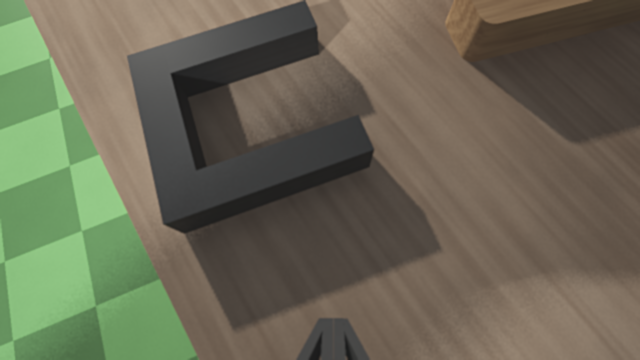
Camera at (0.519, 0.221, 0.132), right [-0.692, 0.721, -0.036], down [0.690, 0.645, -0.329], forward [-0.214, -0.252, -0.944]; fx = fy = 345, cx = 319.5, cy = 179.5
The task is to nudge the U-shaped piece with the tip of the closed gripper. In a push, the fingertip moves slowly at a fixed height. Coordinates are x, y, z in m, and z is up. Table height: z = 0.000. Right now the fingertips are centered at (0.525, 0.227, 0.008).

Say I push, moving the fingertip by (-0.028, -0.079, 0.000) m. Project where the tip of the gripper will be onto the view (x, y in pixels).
(237, 126)

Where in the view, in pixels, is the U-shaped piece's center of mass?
(231, 116)

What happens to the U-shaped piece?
It slides along with almost no turn.

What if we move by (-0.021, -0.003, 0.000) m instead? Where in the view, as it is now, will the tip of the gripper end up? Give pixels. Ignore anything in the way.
(368, 273)

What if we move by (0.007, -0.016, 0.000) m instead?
(285, 306)
